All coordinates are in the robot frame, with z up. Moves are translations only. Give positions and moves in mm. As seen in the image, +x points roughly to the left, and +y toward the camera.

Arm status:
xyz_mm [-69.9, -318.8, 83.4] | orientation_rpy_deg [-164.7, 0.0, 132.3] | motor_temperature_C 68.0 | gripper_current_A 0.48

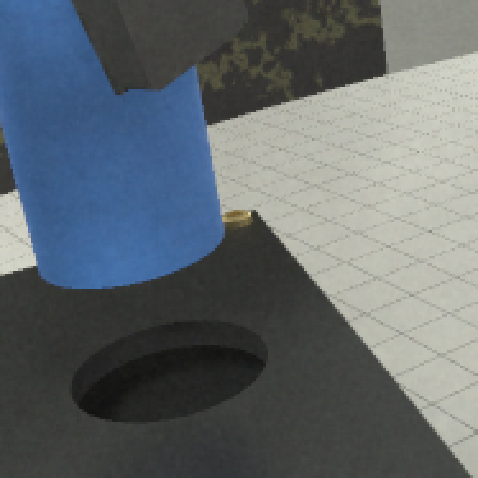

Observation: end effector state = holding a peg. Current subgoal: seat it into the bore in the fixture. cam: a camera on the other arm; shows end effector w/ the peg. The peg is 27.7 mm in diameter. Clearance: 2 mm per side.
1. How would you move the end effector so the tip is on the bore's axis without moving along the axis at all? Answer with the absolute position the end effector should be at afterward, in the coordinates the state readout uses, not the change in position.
[-71.3, -320.2, 83.4]
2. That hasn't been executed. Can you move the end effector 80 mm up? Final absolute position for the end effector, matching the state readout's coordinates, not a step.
[-69.9, -318.8, 163.4]
